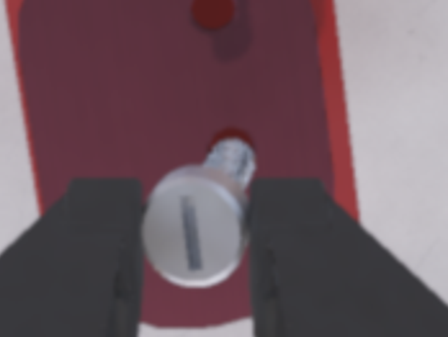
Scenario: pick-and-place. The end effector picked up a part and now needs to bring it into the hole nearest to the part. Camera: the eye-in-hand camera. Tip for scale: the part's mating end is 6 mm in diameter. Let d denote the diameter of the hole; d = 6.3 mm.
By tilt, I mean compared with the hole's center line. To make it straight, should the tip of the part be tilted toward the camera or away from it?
The tip should be tilted 7° toward the camera.
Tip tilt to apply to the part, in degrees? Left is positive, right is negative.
+9°
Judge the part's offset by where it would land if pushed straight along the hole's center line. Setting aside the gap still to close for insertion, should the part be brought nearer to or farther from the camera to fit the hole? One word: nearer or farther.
farther
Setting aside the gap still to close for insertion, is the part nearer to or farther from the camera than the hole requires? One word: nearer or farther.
nearer
